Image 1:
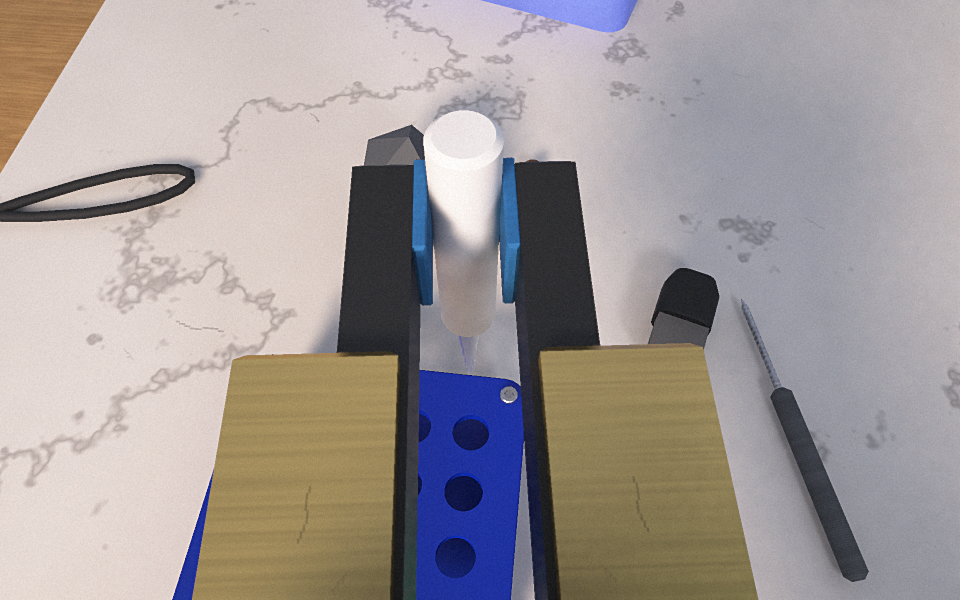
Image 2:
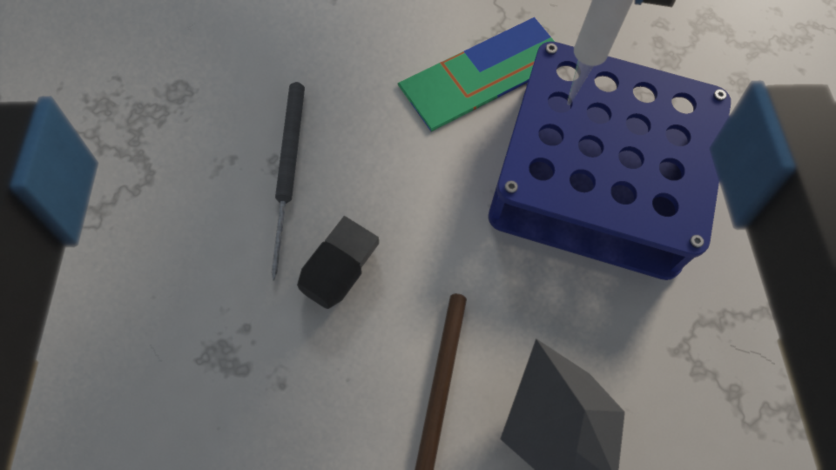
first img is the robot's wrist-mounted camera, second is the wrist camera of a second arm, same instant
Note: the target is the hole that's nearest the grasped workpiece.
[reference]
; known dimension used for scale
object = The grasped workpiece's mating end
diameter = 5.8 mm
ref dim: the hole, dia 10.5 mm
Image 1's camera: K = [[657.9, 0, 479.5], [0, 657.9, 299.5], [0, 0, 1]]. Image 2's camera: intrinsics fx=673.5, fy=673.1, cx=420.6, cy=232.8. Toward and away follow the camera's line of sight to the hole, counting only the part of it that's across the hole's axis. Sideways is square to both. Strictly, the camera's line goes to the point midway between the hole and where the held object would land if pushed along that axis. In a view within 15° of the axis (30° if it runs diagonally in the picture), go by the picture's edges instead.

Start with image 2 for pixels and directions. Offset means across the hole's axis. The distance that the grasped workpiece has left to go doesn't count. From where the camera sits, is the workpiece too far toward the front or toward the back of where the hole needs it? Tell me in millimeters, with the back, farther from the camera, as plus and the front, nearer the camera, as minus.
+0.6 mm
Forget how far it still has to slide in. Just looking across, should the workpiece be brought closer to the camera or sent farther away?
closer
